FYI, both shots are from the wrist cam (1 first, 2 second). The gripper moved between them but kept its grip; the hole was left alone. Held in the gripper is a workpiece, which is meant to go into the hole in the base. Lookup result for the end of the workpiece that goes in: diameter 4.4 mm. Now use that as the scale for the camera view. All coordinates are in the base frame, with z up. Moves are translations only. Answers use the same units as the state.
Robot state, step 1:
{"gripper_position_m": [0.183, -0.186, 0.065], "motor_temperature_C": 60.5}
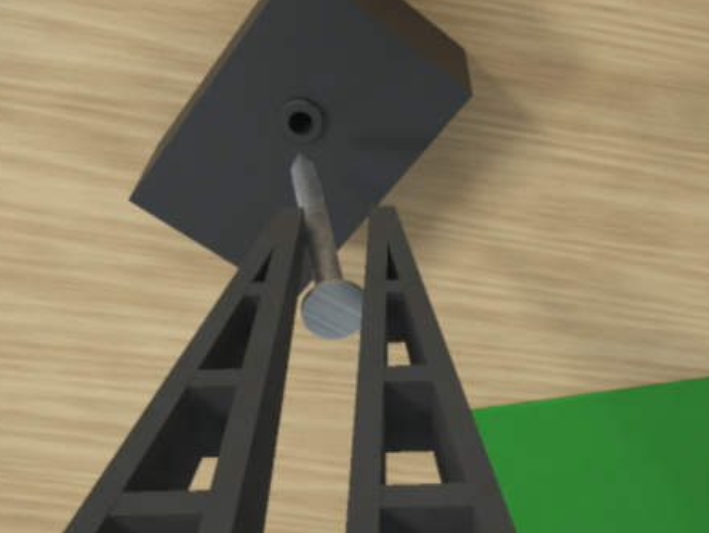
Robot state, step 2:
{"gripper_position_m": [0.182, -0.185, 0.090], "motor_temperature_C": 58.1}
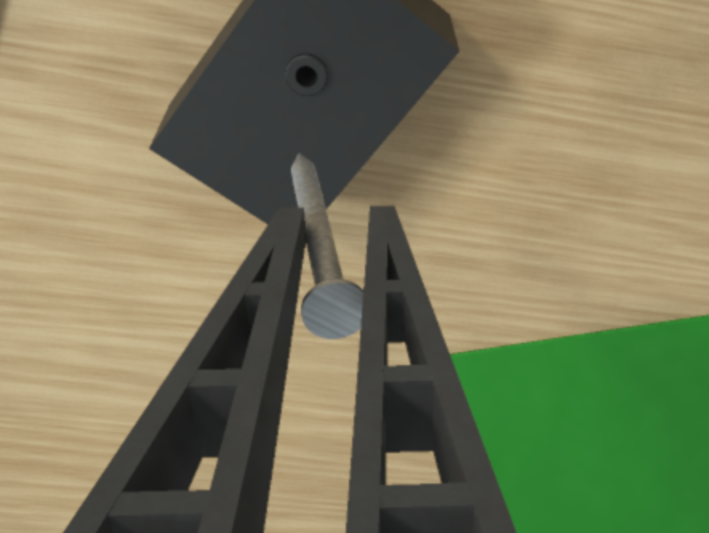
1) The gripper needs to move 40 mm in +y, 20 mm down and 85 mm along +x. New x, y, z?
[0.267, -0.145, 0.070]
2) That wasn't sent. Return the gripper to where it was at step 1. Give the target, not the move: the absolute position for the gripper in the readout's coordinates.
[0.183, -0.186, 0.065]
